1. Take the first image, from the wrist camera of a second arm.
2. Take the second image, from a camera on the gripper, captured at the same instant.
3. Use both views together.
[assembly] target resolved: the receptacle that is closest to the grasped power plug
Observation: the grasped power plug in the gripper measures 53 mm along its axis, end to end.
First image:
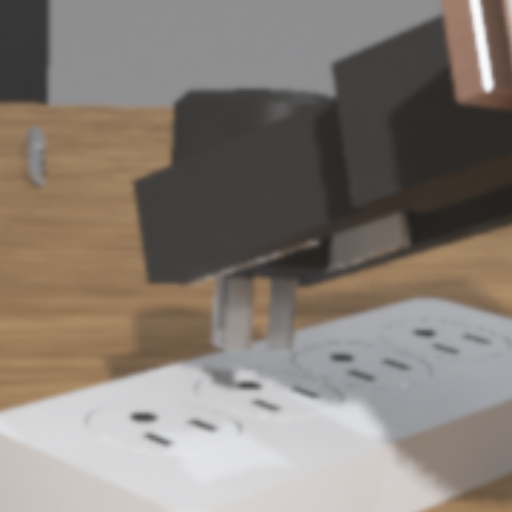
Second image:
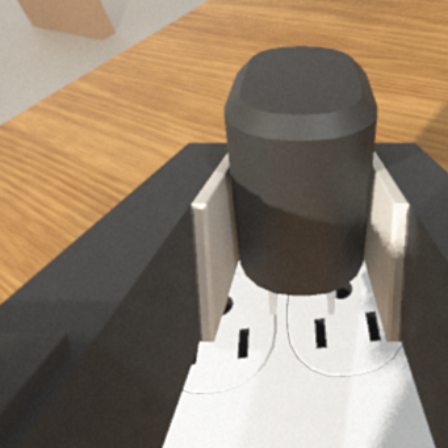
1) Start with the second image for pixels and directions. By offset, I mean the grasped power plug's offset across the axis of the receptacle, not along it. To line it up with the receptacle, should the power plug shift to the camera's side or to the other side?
the camera's side
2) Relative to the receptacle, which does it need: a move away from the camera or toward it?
toward
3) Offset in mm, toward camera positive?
-2.0 mm
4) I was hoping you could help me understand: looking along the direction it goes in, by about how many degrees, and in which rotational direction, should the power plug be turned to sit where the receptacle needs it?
2° counterclockwise
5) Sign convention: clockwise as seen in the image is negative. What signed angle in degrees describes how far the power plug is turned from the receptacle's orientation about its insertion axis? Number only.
-2
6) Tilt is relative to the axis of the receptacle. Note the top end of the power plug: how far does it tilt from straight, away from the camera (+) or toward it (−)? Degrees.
7°
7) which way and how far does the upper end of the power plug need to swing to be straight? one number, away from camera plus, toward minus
-7°
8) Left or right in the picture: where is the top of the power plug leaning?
Right
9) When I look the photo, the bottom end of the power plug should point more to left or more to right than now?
right
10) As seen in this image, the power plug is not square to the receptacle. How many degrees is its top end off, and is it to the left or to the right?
11 degrees, to the right
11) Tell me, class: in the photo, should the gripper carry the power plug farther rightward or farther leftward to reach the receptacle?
It should carry it farther rightward.
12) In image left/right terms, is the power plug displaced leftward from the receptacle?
Yes
